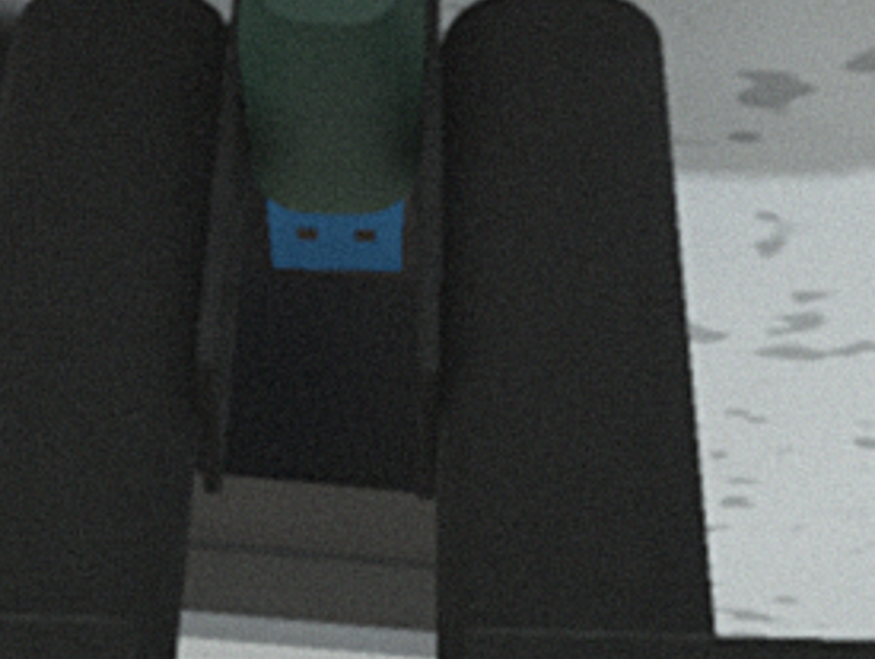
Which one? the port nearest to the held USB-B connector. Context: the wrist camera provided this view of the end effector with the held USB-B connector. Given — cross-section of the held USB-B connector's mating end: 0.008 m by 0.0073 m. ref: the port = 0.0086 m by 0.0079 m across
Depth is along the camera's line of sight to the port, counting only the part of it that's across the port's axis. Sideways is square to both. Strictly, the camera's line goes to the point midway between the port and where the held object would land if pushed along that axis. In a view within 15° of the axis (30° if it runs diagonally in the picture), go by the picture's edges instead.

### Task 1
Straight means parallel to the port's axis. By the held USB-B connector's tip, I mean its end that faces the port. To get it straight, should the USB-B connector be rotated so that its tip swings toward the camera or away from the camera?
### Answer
Away from the camera

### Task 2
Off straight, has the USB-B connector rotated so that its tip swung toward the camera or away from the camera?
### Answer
Toward the camera

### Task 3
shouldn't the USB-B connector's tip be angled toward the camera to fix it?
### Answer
no

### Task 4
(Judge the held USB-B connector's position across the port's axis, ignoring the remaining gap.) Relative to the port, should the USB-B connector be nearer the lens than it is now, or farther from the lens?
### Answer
Farther

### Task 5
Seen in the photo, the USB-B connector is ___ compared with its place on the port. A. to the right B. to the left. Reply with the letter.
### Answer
B

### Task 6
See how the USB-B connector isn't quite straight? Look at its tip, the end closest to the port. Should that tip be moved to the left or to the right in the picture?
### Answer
Left

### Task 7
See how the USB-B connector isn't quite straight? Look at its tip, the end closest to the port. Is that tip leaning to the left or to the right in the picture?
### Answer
Right

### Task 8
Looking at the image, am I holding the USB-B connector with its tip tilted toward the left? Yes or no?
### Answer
No
